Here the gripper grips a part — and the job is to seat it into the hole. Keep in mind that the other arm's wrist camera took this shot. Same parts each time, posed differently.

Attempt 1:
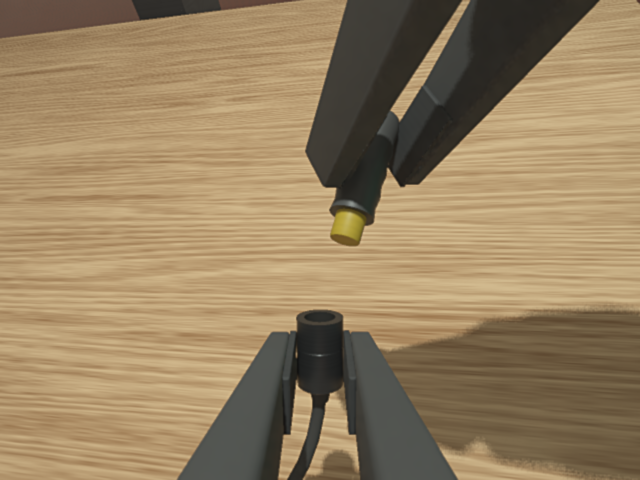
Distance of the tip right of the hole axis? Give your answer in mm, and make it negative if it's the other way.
8
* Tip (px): [344, 240]
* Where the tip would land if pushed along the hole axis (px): [344, 316]
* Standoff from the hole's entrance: 26 mm

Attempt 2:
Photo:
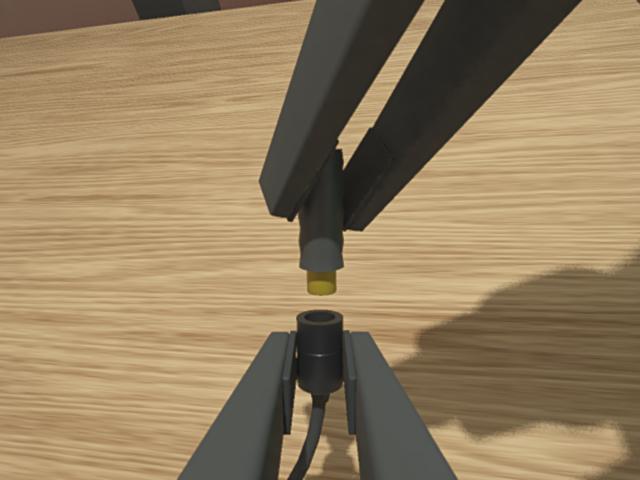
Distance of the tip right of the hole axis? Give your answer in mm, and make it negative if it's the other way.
1
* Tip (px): [321, 291]
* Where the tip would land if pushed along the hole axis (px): [321, 311]
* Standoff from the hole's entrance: 7 mm

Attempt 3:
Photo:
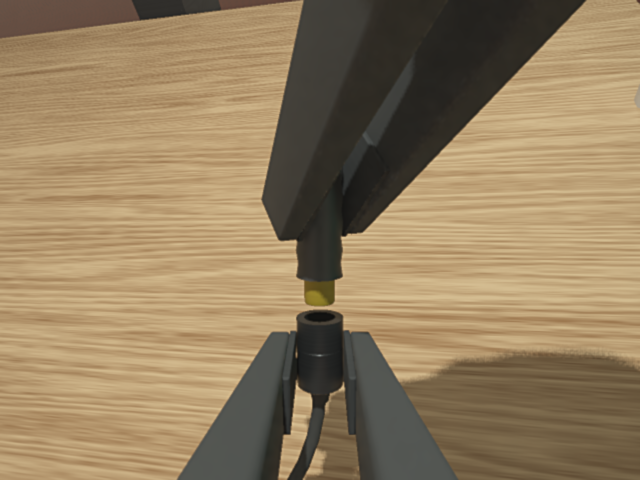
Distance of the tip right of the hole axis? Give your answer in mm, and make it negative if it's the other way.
0
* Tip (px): [319, 302]
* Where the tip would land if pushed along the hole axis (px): [319, 316]
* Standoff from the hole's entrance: 5 mm

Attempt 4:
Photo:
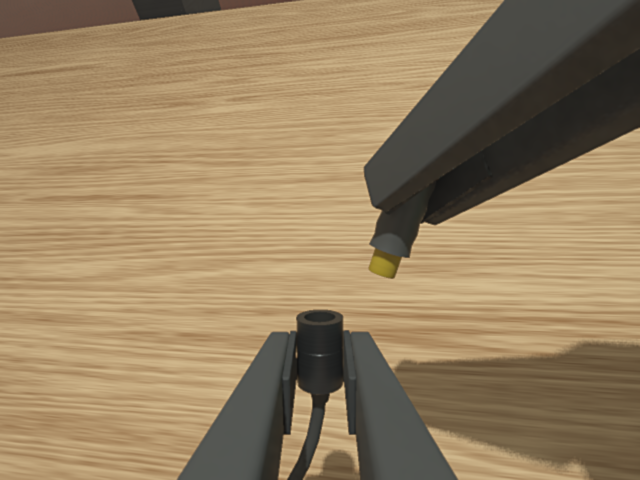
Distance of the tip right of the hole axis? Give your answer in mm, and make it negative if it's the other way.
21
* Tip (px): [381, 273]
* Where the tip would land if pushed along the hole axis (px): [380, 303]
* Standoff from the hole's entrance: 11 mm

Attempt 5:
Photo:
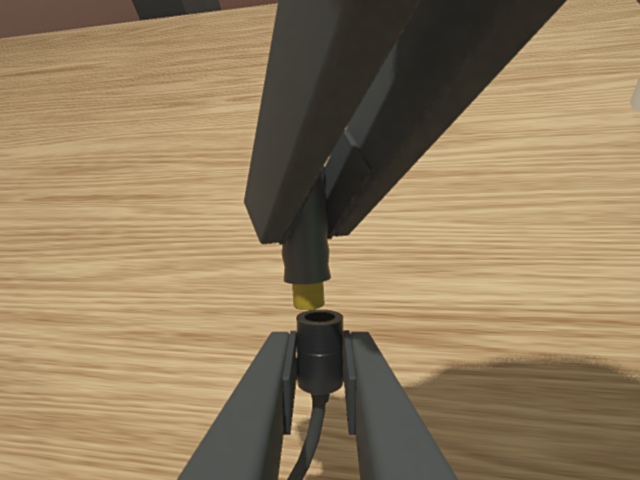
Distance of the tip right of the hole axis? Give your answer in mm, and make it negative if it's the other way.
-3
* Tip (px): [309, 305]
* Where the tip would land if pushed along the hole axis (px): [309, 320]
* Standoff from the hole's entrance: 5 mm

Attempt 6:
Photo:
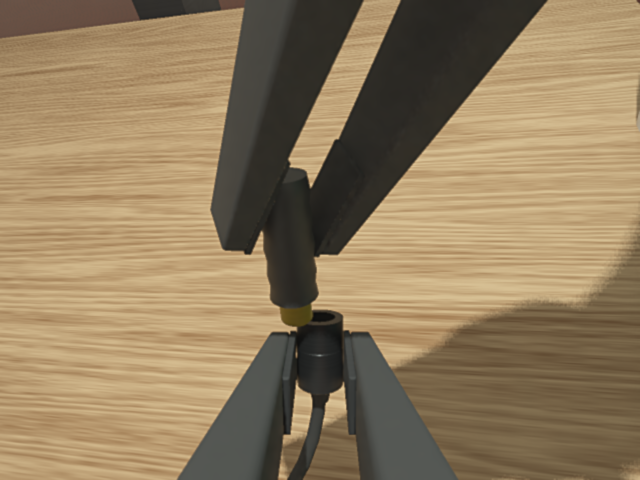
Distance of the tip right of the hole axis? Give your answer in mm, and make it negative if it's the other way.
-8
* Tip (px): [296, 317]
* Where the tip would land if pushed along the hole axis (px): [296, 322]
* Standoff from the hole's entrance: 2 mm

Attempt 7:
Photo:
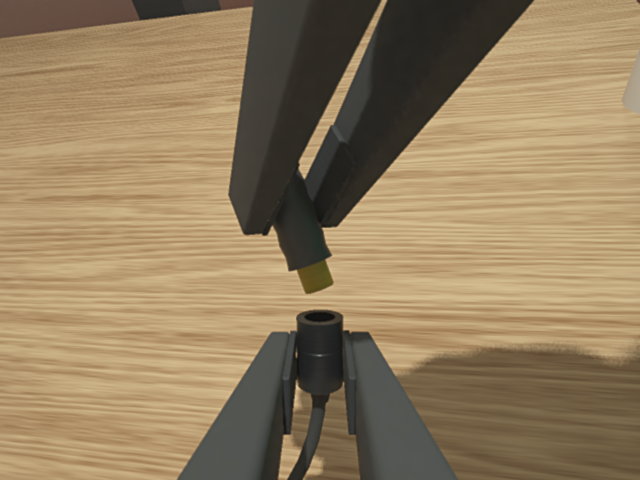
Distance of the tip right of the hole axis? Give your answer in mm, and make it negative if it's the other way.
0
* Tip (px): [319, 288]
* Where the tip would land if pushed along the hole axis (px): [319, 316]
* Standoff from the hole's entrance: 10 mm
